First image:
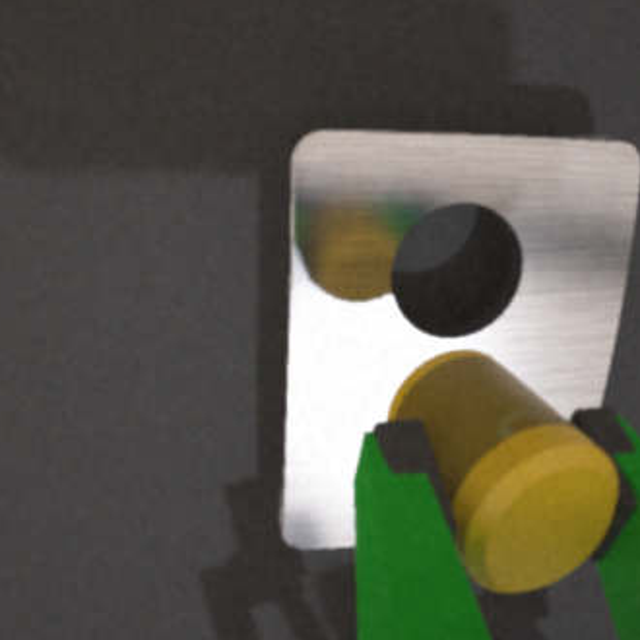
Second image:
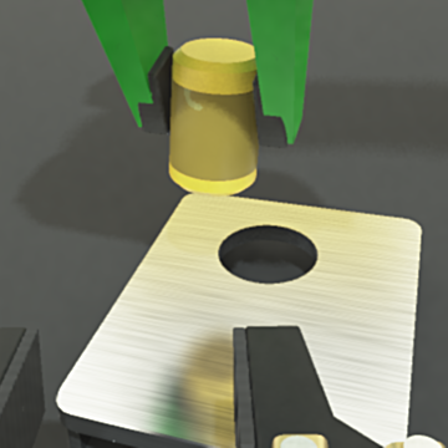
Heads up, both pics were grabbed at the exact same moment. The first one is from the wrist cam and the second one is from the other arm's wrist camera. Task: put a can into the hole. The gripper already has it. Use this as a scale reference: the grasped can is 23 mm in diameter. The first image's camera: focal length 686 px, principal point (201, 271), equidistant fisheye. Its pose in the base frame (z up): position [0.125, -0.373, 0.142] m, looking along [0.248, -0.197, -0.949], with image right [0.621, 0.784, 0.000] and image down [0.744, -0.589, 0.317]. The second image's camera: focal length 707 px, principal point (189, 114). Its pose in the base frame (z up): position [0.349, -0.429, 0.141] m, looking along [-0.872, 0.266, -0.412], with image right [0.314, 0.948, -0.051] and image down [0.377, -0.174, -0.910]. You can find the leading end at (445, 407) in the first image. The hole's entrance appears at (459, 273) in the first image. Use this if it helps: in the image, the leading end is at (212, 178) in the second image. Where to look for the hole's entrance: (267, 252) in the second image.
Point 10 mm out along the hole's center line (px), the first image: (476, 290)
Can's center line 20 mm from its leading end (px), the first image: (498, 468)
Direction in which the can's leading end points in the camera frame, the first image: [-0.08, -0.27, 0.96]
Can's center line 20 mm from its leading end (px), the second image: (216, 109)
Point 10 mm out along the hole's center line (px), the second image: (267, 223)
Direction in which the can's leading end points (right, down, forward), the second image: [-0.04, 0.92, 0.39]
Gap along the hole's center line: 30.5 mm
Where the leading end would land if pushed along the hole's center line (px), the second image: (216, 272)
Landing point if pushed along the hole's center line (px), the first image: (399, 334)
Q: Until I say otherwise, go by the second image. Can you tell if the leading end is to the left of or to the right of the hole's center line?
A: Left
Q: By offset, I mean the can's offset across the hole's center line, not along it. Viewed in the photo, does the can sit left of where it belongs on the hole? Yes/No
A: Yes
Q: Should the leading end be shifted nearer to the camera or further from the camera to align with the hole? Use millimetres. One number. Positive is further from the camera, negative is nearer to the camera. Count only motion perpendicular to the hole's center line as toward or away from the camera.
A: 9.2
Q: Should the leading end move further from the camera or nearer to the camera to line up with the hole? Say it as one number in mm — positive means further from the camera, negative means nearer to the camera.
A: 9.2
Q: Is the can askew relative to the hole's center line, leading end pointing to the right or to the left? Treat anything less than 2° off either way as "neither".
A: Left
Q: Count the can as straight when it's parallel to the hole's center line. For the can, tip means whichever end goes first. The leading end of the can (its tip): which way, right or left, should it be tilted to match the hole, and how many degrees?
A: Right, 5°
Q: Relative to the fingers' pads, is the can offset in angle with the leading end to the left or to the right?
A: Left
